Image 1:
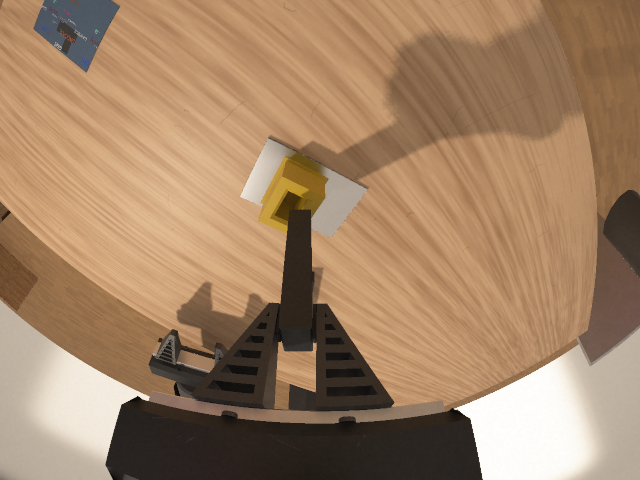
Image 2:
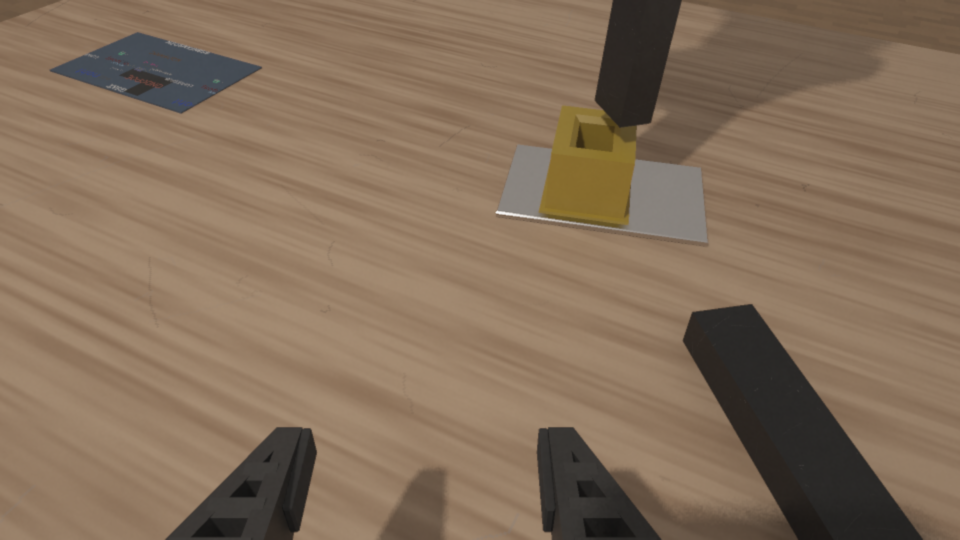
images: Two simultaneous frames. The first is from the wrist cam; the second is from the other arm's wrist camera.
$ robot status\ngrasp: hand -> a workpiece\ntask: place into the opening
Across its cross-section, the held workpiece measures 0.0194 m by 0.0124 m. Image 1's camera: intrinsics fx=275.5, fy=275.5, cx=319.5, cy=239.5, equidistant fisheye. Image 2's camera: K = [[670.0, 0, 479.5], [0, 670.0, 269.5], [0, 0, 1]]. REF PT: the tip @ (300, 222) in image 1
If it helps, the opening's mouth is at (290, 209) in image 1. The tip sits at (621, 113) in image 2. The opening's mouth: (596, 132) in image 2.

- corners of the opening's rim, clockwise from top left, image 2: (580, 117), (615, 121), (613, 149), (575, 144)
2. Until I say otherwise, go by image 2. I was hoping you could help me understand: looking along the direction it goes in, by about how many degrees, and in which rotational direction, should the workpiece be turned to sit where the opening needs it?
30° clockwise
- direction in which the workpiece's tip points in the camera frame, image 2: [-0.05, 0.74, 0.67]
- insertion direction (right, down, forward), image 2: [-0.03, 0.75, 0.66]
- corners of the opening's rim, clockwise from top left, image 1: (288, 192), (307, 201), (292, 225), (273, 217)
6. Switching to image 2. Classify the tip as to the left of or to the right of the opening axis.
right
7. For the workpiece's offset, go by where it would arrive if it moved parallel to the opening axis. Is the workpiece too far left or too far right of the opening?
right
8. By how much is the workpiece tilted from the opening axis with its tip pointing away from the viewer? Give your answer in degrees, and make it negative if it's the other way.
0
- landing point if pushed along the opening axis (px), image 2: (617, 135)
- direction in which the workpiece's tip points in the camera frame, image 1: [-0.03, -0.64, 0.77]
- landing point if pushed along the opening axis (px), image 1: (301, 214)
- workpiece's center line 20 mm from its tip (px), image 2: (633, 59)
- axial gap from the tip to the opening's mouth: 9 mm
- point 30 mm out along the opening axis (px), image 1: (285, 240)
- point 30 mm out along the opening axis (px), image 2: (609, 53)
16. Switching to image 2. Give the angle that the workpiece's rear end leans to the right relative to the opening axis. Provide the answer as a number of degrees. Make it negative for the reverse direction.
2
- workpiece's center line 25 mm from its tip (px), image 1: (299, 250)
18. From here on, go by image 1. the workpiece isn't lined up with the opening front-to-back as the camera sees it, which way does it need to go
forward, toward the camera
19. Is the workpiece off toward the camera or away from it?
away
